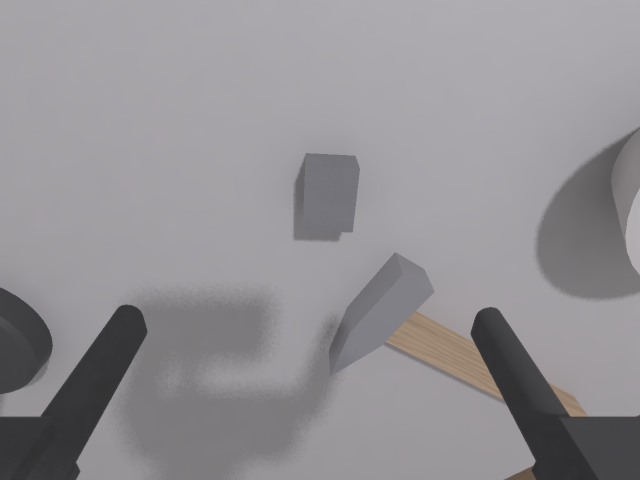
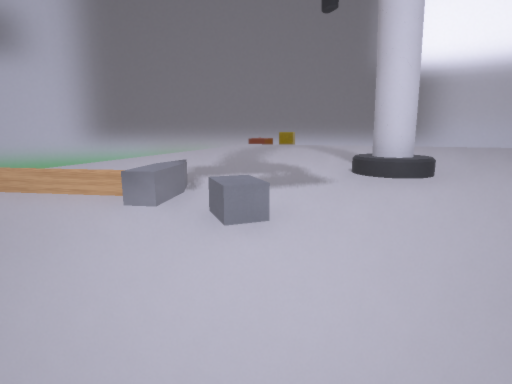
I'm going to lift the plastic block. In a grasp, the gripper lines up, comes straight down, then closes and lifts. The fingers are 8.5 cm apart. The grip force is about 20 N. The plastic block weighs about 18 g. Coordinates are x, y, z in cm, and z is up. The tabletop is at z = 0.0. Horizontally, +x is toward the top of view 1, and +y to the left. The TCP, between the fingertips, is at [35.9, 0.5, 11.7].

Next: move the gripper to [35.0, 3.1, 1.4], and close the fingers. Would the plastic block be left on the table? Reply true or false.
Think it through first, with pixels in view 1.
Open fingertips: [180, 198] and [343, 200]
Their height above the table: 1.4 cm
Way in: a finger hits the plastic block at [353, 198].
Answer: true

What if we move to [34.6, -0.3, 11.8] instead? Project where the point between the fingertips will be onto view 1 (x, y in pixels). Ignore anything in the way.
[338, 358]

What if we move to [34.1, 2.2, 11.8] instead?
[249, 372]
